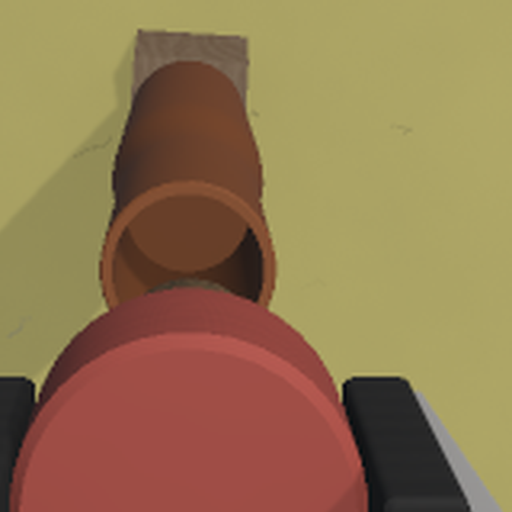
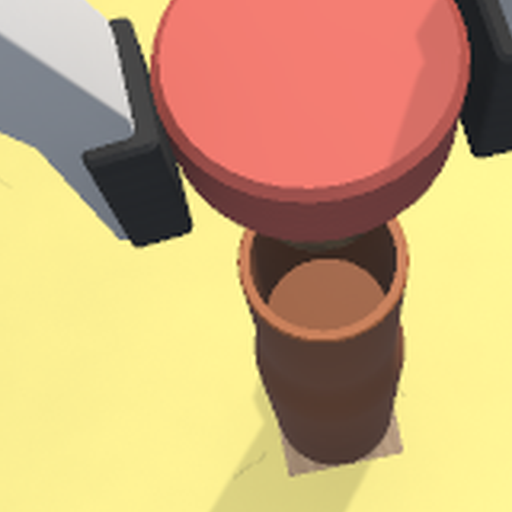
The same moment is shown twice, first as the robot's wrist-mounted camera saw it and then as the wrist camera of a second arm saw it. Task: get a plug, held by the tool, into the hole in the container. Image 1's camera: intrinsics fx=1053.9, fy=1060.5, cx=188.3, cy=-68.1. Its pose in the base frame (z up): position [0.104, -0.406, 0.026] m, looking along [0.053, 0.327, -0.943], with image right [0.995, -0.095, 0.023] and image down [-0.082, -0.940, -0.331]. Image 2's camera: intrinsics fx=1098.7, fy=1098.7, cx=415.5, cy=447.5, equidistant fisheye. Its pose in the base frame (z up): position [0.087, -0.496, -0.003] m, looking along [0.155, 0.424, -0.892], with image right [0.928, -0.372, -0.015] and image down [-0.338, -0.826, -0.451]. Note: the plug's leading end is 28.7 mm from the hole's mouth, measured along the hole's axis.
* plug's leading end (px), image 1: [188, 351]
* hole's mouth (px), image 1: [187, 270]
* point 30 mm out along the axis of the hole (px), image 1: [188, 355]
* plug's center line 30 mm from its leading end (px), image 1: [188, 489]
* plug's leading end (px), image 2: [318, 186]
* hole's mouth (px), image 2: [323, 258]
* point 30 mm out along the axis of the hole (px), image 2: [317, 182]
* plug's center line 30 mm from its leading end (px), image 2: [310, 72]
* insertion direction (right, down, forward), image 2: [-0.06, 0.14, 0.99]
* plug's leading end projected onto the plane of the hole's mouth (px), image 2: [323, 258]
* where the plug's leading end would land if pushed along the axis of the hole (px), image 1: [188, 270]

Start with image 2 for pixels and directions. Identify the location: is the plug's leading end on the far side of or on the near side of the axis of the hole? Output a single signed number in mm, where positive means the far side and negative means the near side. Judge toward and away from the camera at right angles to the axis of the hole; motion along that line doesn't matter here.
0.0

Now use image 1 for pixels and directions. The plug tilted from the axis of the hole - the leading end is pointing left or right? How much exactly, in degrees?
0°

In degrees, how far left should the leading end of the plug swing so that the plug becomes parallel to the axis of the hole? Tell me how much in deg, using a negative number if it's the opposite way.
0
